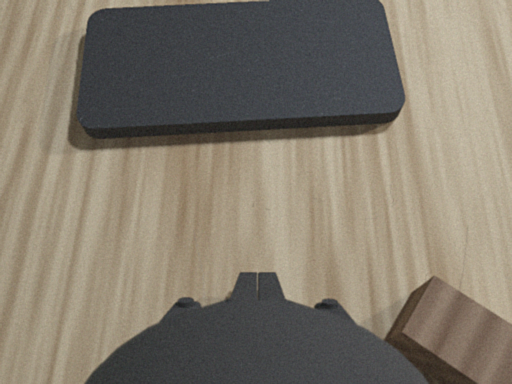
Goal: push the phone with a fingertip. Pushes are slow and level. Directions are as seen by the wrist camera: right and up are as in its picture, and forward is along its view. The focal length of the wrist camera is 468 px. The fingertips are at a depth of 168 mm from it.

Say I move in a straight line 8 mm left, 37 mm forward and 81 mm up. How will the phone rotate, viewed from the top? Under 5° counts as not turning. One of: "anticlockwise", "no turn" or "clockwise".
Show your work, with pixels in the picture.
The push goes from (257, 285) to (240, 85).
In the picture, it goes mostly up.
The center of mass is at (239, 63).
The push's line passes through the center of mass.
Pushing up, through the center of mass, slides it with almost no turn.
Answer: no turn

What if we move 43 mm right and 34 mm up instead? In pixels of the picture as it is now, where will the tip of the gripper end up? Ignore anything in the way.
(376, 191)

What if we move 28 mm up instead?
(257, 208)
